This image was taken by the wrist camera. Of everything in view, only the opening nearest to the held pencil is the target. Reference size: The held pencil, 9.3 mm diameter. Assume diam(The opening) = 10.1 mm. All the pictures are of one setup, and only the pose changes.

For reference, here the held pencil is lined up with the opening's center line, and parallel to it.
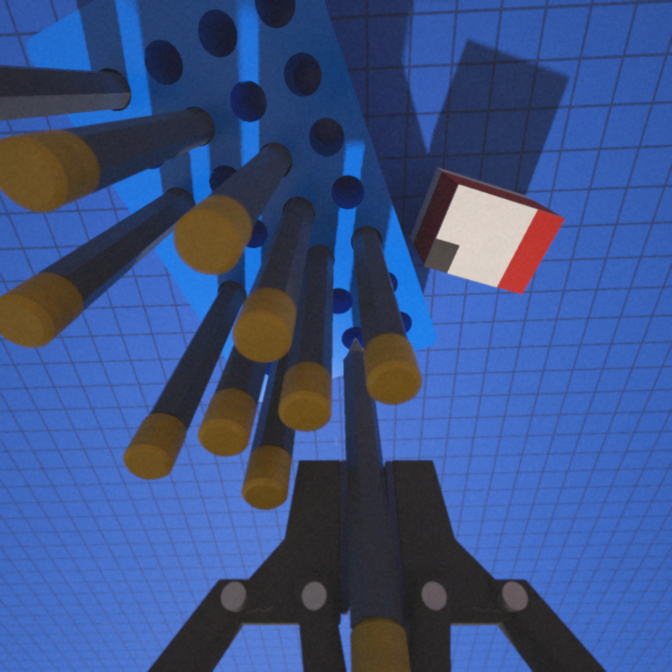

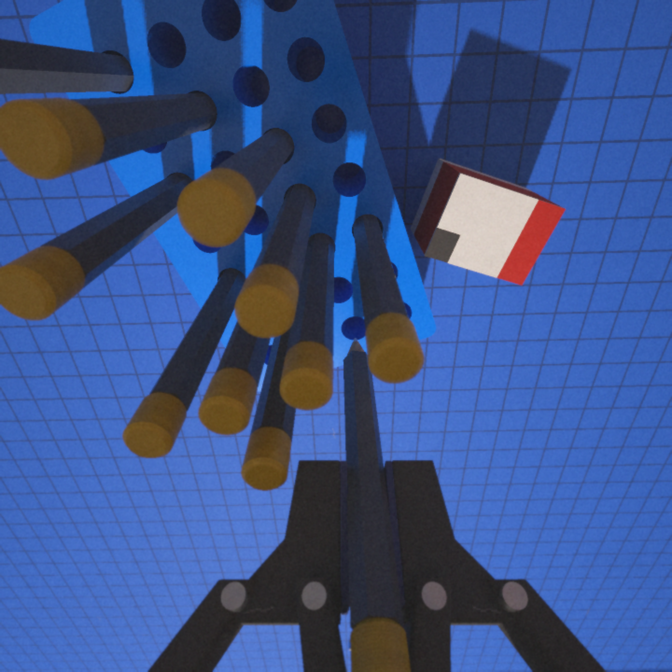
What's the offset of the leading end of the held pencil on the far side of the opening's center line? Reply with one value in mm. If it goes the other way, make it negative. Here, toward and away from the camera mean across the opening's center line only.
+3.2
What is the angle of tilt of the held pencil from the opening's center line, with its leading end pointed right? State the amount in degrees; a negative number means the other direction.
0
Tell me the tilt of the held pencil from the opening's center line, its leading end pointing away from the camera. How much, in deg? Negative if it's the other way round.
0
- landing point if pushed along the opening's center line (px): (355, 336)
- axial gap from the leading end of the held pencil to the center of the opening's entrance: 2.0 mm

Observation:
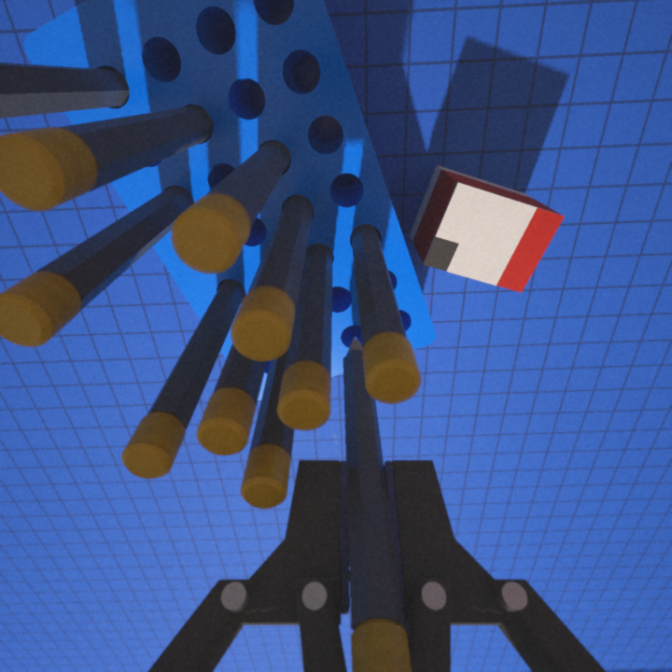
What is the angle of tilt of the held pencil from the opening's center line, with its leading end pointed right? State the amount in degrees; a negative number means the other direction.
0
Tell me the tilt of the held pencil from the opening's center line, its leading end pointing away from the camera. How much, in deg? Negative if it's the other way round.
0
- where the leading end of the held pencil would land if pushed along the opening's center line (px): (354, 337)
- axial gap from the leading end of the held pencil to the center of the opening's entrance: 0.3 mm

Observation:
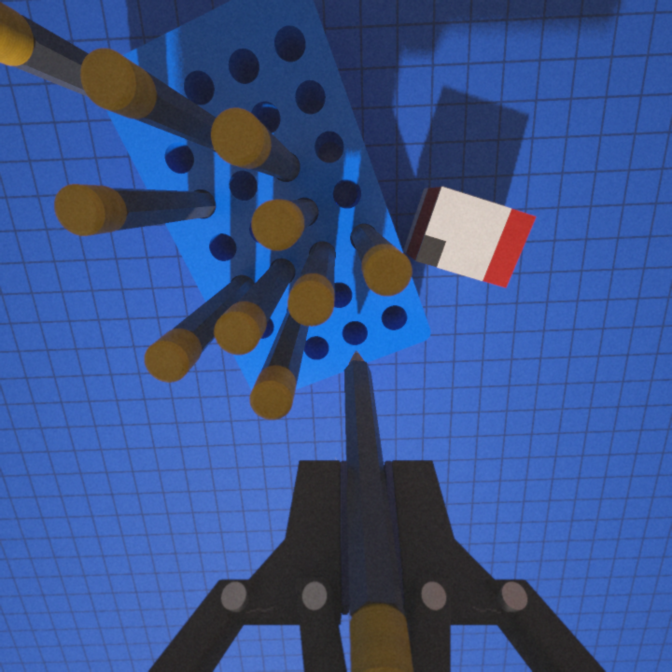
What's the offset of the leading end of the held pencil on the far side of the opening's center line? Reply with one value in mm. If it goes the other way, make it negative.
+3.8
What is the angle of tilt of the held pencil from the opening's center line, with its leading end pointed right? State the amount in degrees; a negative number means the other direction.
+1
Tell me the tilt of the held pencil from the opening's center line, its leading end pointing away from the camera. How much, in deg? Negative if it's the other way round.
-7
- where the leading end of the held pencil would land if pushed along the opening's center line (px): (354, 342)
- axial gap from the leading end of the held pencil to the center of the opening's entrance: 10.3 mm

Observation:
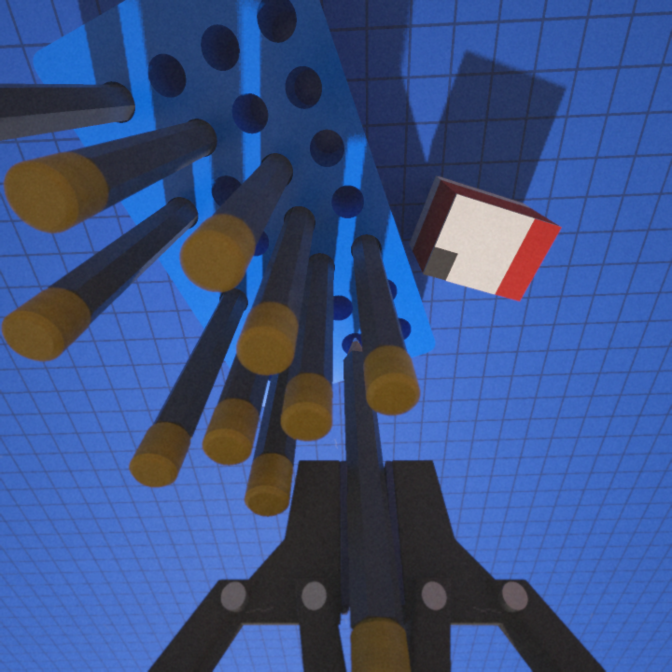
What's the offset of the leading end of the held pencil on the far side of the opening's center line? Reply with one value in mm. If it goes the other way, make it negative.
-3.0
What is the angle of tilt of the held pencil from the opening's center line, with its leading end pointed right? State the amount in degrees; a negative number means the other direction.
0
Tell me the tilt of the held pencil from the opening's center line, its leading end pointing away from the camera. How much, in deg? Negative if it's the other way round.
0
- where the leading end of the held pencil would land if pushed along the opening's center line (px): (355, 337)
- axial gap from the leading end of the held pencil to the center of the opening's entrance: 0.8 mm

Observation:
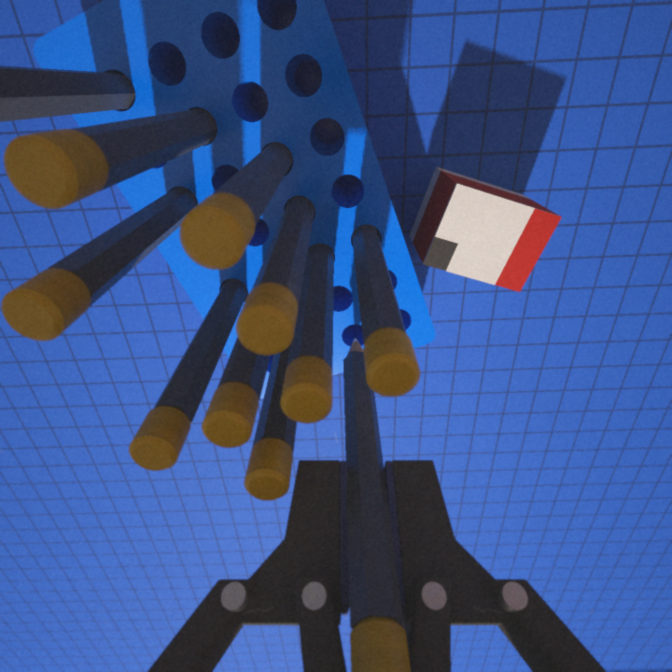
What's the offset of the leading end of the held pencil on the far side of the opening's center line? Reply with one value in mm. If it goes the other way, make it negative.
0.0
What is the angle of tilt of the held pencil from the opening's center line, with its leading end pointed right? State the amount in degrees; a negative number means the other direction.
0
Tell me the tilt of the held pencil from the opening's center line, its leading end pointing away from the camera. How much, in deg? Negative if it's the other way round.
0
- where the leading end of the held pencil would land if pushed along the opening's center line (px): (355, 335)
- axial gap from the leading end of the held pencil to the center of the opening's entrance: 2.5 mm

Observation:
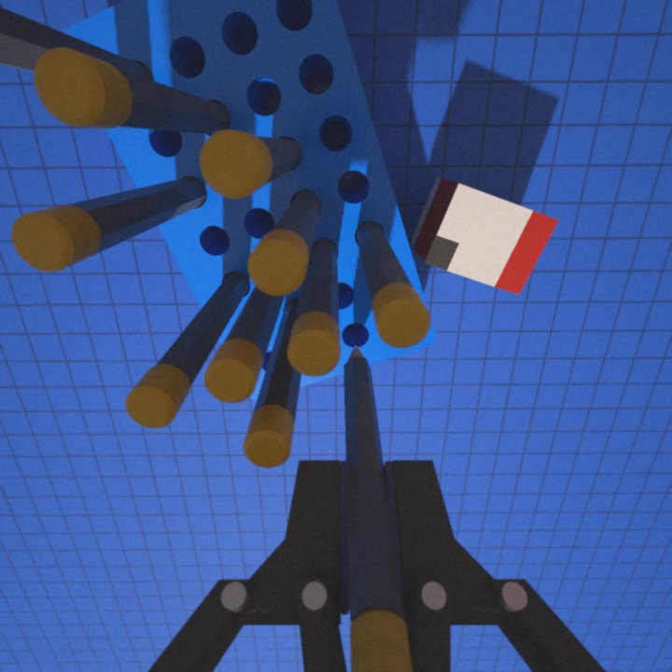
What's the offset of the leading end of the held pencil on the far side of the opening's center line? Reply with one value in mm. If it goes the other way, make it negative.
+3.7
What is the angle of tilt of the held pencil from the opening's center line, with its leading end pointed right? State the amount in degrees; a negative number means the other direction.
+1
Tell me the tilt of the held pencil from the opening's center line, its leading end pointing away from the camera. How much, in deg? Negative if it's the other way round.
-3
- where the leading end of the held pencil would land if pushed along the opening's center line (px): (355, 344)
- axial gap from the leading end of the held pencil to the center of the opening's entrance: 1.6 mm
